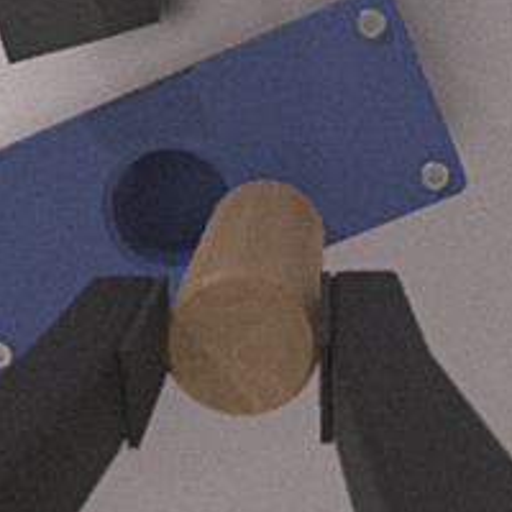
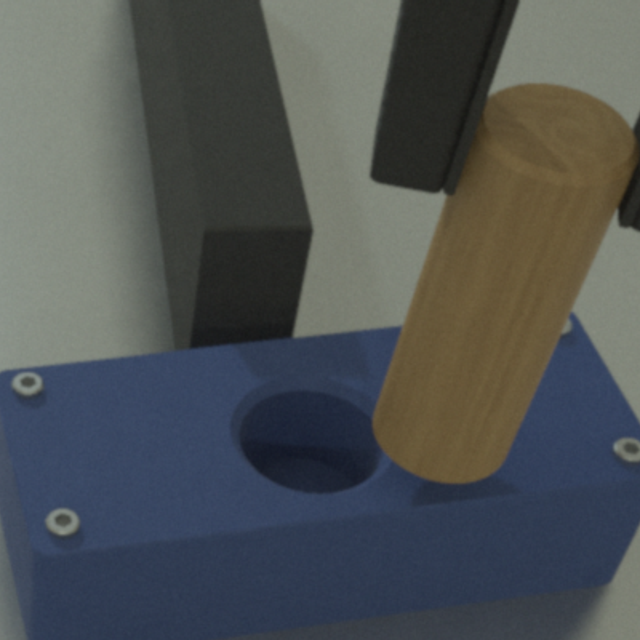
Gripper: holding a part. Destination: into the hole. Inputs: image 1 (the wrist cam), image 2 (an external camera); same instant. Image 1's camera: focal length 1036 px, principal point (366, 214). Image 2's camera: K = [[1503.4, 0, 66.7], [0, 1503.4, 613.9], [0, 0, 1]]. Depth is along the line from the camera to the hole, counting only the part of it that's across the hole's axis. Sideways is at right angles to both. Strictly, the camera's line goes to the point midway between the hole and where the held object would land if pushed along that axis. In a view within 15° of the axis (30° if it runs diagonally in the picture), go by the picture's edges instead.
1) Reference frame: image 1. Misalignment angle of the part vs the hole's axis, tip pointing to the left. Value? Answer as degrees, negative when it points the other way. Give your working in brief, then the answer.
Tip at (266, 234)
50 mm back along its center line: (245, 326)
If it were straight, that would be at (229, 326)
The difference has a component of 14.2 px to the right
At about 6.98 px/mm, that's 14.2 / 6.98 = 2.0 mm
Its rear end leans asin(2.0 / 50) = 2° that way, so its tip points to the left
=> 2
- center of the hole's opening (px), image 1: (170, 211)
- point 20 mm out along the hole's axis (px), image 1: (148, 238)
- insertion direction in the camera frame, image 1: [0.01, -0.24, 0.97]
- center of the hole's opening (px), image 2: (312, 433)
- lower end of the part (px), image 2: (438, 437)
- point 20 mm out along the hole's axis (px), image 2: (333, 342)
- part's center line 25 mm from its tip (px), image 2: (484, 318)
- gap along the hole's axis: 6.7 mm
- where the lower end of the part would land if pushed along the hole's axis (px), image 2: (429, 466)
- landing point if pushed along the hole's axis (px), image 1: (270, 225)
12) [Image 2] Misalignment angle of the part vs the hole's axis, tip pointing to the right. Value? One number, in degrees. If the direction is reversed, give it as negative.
-3
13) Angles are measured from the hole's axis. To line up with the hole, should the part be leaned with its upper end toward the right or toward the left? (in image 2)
Its upper end should be leaned toward the left.
